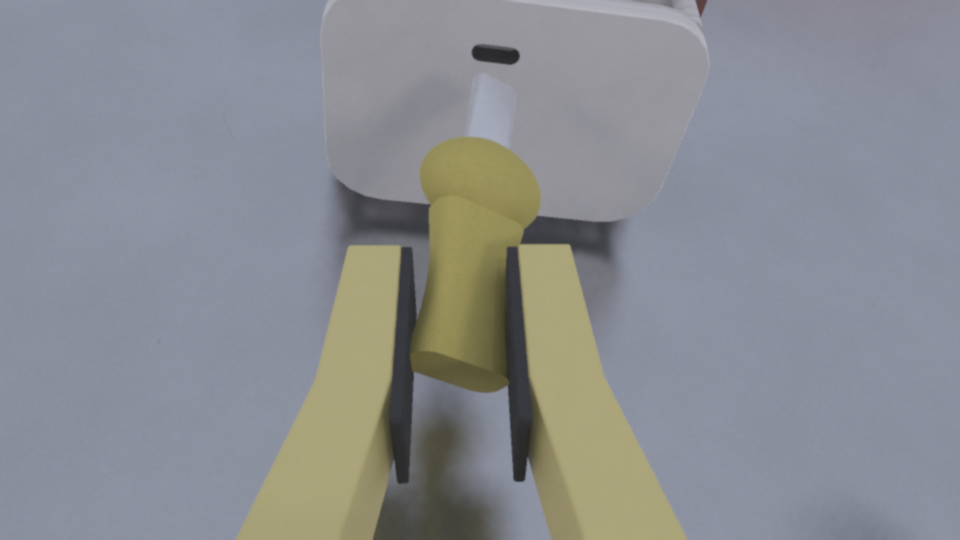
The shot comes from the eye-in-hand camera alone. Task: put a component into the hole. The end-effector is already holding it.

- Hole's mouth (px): (495, 54)
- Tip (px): (495, 85)
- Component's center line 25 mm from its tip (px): (482, 180)
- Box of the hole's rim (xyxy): [471, 44, 519, 64]
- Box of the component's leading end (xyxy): [474, 73, 515, 98]
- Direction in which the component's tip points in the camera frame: [0.10, -0.85, 0.52]
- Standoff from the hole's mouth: 11.3 mm
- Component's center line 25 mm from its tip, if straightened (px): (493, 167)
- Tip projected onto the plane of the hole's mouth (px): (495, 54)
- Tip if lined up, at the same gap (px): (494, 86)
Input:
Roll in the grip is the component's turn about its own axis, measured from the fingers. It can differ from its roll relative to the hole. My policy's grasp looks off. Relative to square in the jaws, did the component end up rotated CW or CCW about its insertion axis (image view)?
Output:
CW
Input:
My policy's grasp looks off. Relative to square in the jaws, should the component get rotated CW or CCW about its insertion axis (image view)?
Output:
CCW
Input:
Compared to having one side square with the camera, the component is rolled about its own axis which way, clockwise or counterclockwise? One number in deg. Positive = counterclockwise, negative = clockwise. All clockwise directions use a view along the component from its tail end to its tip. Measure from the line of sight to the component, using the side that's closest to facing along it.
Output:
-26
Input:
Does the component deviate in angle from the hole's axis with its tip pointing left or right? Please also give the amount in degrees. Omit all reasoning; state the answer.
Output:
Right, 5°
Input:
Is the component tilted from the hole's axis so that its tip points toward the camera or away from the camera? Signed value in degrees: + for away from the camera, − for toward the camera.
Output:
-8
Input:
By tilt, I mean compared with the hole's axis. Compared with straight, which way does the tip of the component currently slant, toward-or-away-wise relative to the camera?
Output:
Toward the camera
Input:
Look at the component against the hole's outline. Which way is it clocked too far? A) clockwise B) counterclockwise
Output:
A
